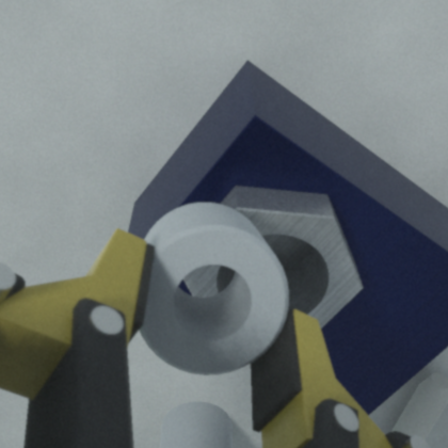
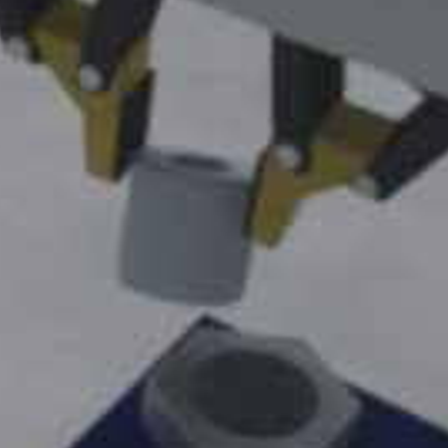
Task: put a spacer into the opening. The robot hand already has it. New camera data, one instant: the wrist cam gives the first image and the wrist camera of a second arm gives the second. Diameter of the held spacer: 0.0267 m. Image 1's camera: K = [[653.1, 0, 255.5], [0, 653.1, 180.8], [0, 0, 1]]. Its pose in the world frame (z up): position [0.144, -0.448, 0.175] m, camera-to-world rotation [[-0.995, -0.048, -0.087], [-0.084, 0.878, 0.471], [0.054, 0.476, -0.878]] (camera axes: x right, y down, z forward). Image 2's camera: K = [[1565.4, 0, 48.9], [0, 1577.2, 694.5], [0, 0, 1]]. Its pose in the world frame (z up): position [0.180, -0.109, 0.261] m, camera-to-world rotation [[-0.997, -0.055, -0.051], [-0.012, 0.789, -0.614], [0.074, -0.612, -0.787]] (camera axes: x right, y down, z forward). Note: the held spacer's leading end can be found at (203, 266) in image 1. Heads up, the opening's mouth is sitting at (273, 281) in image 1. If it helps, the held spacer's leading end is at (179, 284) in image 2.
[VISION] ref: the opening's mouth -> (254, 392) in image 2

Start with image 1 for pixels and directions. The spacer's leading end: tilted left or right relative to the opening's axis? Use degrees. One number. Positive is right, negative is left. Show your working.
Leading end at (203, 266)
20 mm back along its center line: (211, 295)
If it were straight, that would be at (201, 332)
The difference has a component of 11.9 px right
At about 5.64 px/mm, that's 11.9 / 5.64 = 2.1 mm
Its tail end leans asin(2.1 / 20) = 6° that way, so its leading end points left
Answer: -6
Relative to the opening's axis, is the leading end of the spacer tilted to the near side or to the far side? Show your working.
Leading end at (203, 266)
20 mm back along its center line: (211, 295)
If it were straight, that would be at (201, 332)
The difference has a component of 30.7 px to the near side
At about 4.41 px/mm, that's 30.7 / 4.41 = 7.0 mm
Its tail end leans asin(7.0 / 20) = 20° that way, so its leading end points to the far side
Answer: far side
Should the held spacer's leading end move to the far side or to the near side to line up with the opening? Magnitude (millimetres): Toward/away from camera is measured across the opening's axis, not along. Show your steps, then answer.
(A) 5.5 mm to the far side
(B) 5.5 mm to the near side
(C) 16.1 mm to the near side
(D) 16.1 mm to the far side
Image 1: leading end at (203, 266), opening at (273, 281)
Image 2: leading end at (179, 284), opening at (254, 392)
Let g be the gap along the axis, d the offset away from image 1's camera, and s the offset to the right in image 1
s ≈ -15.1 mm
In image 1 it looks -4.9 mm out along the axis: 0.61 g + 0.79 d + 0.06 s = -4.9
In image 2 it looks 17.7 mm out along the axis: 0.77 g - 0.61 d + 0.21 s = 17.7
Solving: g = 14.3 mm, d = -16.1 mm
Answer: D
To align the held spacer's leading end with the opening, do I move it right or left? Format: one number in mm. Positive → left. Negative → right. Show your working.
Leading end at (203, 266), opening at (273, 281)
Gap along the axis ≈ 14.5 mm
Pushed straight in, it lands at (204, 228)
Its miss has a component of 65.2 px left
Scale that way ≈ 4.32 px/mm
Offset = 65.2 / 4.32 = 15.1 mm
Answer: -15.1
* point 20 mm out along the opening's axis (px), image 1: (280, 339)
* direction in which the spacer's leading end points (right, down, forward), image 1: [-0.14, -0.13, 0.98]
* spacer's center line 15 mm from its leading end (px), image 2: (192, 209)
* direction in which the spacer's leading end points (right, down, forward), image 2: [-0.14, 0.85, 0.51]
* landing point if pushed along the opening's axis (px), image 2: (169, 341)
